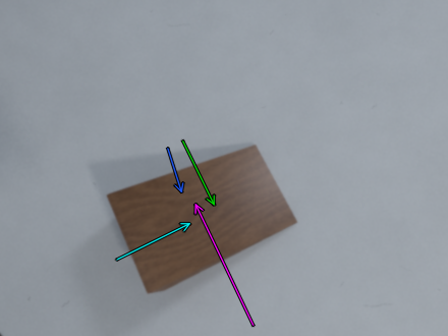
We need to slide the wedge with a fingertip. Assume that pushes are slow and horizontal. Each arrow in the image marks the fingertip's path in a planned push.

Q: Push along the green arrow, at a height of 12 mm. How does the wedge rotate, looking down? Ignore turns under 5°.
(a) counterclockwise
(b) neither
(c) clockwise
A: c

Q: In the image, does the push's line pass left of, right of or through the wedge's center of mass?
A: Right of it

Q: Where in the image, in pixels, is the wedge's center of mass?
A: (190, 220)

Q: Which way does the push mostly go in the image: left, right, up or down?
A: down
